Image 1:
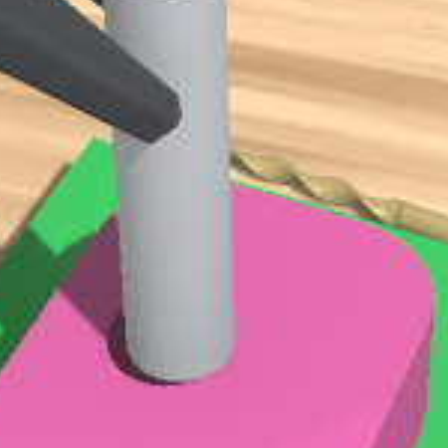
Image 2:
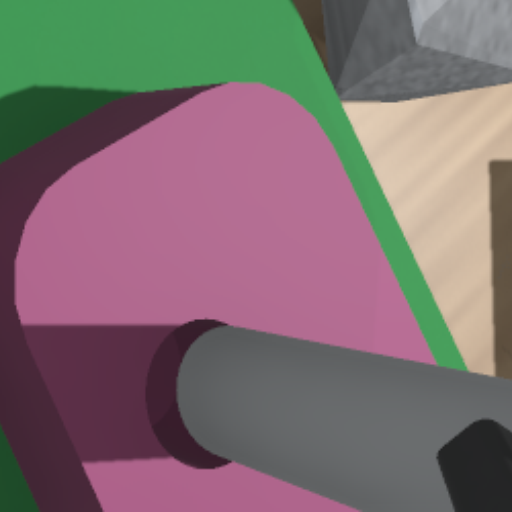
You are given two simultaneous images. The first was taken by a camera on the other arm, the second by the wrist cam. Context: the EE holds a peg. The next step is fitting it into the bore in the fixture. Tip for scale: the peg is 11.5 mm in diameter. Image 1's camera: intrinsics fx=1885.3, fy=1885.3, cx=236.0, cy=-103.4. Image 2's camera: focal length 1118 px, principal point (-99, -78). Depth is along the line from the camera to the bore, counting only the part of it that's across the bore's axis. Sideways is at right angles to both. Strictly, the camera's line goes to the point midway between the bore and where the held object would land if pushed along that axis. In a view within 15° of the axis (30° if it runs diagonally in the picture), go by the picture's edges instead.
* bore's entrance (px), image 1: (167, 337)
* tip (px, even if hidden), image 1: (180, 345)
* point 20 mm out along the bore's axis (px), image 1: (161, 202)
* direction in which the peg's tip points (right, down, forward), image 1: [0.02, 0.84, 0.54]
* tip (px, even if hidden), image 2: (226, 389)
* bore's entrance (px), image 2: (206, 393)
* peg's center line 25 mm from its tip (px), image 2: (421, 445)
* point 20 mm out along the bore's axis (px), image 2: (359, 441)
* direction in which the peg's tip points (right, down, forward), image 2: [-0.30, 0.22, 0.93]
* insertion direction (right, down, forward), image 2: [-0.34, 0.20, 0.92]
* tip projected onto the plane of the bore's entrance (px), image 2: (224, 388)
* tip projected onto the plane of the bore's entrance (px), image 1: (180, 347)
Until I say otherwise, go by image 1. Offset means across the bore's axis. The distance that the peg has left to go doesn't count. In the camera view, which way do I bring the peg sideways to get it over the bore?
To the left
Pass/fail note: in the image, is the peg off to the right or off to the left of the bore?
Off to the right
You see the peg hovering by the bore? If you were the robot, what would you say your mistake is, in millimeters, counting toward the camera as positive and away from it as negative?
+1.4 mm
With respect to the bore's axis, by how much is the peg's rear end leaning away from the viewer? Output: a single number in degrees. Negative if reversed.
2
